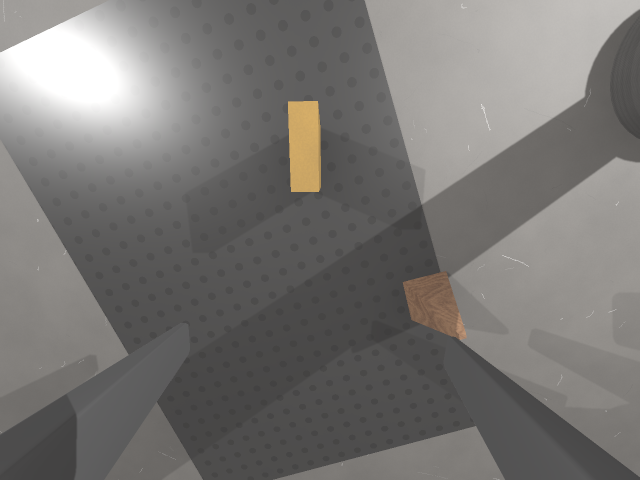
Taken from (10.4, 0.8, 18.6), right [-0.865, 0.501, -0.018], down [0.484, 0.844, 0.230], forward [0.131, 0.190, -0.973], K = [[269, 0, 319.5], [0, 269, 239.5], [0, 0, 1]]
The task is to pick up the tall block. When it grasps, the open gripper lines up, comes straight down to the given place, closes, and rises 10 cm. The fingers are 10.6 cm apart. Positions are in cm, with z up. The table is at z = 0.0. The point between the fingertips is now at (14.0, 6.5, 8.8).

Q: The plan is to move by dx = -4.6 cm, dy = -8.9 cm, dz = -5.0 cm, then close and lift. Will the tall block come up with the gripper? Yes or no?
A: Yes
